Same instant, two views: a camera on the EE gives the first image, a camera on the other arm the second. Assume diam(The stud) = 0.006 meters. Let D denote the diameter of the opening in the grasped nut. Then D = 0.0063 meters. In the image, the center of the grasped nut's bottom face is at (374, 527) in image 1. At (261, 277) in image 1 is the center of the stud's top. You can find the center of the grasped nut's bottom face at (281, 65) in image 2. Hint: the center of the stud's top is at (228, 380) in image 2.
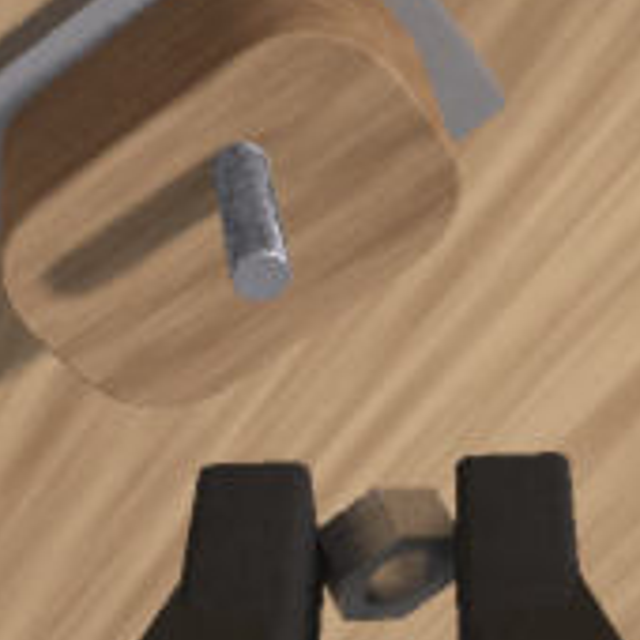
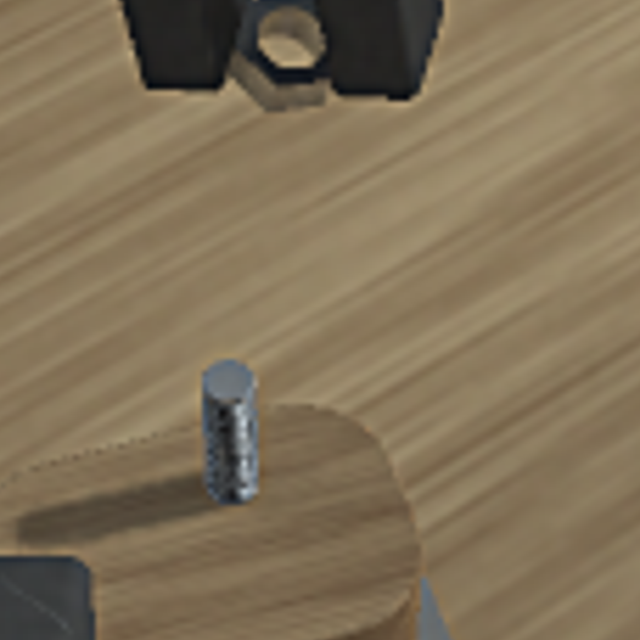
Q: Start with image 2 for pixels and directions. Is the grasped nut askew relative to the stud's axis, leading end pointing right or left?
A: Left
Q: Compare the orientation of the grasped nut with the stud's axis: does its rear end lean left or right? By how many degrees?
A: 10° right
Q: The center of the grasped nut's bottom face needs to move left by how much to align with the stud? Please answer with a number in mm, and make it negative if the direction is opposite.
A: 6.0
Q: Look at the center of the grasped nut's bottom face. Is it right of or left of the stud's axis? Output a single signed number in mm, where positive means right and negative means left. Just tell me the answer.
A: 6.0
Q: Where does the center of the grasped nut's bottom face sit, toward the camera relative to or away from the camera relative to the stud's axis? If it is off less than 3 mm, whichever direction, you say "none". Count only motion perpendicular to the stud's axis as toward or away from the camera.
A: Away
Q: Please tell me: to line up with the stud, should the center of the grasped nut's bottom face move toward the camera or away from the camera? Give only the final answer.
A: Toward
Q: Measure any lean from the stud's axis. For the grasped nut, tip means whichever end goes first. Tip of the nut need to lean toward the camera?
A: Yes
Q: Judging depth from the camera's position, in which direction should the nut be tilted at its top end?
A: Away from the camera's position
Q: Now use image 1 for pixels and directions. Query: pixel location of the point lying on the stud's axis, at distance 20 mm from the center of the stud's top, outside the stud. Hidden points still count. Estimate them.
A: (287, 410)
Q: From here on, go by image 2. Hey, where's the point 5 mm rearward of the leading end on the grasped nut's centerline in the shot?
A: (291, 38)
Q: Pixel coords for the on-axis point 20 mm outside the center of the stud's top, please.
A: (223, 259)
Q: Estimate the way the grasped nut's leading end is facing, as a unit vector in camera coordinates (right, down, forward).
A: [-0.20, 0.32, 0.93]
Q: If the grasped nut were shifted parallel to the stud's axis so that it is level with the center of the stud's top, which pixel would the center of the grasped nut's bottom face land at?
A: (283, 343)
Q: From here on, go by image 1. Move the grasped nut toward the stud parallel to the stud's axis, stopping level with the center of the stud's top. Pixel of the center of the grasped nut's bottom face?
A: (303, 215)
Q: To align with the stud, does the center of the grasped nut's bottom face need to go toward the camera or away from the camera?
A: Away
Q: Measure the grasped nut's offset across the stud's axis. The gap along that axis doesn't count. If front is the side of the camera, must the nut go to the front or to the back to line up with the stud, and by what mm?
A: To the back, 5.9 mm.
